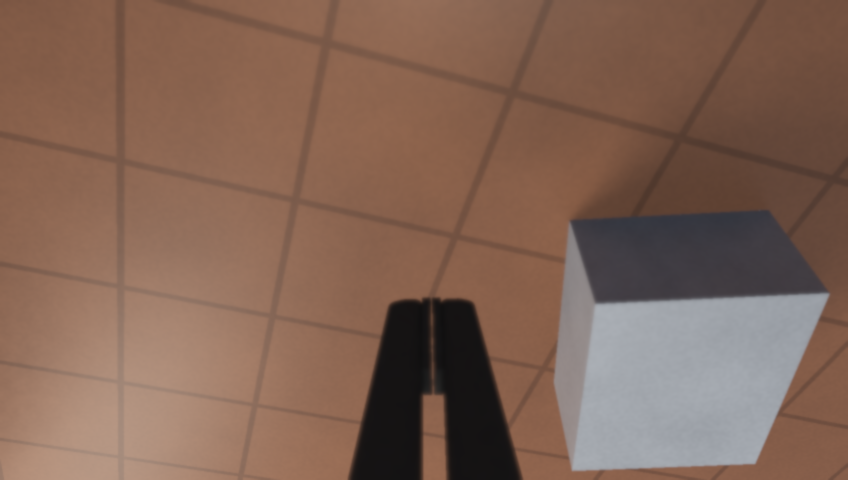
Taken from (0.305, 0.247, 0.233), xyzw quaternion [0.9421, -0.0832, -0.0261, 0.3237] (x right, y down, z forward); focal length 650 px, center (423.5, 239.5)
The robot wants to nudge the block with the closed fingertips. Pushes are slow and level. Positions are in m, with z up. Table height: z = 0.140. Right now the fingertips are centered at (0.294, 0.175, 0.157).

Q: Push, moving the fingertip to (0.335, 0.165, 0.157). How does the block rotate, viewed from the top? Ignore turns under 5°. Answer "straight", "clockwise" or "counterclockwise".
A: clockwise
